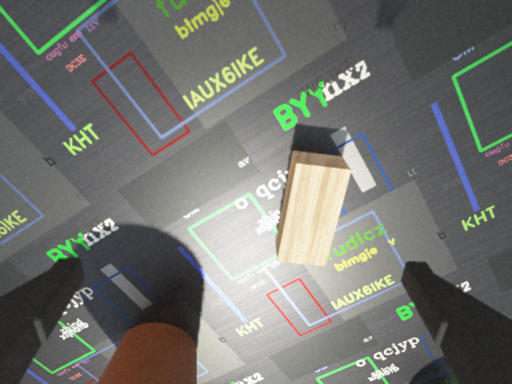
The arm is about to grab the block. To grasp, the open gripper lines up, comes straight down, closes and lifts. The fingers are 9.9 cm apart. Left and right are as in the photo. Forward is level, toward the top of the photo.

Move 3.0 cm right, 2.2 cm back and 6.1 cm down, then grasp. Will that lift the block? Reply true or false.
false

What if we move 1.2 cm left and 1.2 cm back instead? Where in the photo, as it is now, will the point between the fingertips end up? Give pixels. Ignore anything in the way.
[207, 299]

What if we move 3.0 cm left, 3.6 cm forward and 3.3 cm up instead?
[78, 230]

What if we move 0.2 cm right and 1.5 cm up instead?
[252, 305]

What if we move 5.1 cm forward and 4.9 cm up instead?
[235, 196]

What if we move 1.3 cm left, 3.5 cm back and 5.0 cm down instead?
[218, 261]

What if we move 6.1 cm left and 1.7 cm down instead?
[70, 240]

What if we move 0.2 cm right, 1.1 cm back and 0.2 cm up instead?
[250, 302]
